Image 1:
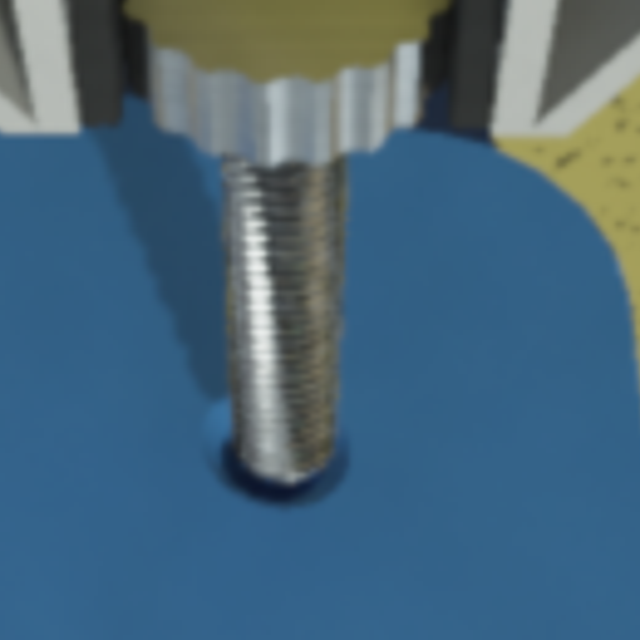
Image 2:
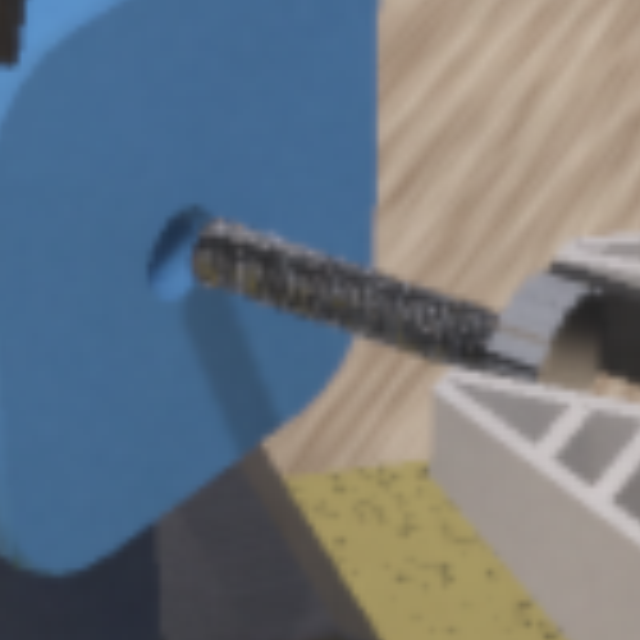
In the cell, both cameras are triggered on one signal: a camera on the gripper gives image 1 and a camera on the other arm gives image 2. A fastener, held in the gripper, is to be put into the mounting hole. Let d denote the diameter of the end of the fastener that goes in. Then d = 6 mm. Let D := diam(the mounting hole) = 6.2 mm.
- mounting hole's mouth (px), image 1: (276, 444)
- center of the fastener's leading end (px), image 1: (284, 440)
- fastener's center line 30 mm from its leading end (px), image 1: (285, 51)
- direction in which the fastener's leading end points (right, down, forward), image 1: [0.02, 0.54, 0.84]
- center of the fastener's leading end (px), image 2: (206, 249)
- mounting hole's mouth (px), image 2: (181, 253)
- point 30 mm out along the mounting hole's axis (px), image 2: (453, 388)
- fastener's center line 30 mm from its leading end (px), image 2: (515, 353)
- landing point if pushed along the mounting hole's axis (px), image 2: (181, 237)
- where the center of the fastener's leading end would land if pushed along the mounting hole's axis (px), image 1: (275, 468)
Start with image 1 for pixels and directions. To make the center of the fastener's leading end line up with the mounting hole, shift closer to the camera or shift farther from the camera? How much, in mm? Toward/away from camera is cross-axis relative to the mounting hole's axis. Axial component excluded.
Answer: farther, 2 mm
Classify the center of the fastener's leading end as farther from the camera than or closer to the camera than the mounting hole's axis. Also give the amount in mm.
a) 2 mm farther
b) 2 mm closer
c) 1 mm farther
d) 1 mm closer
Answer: b
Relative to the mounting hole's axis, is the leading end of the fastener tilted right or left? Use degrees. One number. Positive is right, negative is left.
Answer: 9.5
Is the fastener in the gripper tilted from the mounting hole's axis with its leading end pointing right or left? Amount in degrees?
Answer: right, 9.5°
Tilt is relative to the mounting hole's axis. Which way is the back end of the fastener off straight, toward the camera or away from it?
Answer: Toward the camera, by 2.6°.
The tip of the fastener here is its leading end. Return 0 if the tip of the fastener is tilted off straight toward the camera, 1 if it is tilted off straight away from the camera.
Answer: 1
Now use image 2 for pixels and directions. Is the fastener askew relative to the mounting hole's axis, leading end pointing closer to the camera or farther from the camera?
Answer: closer
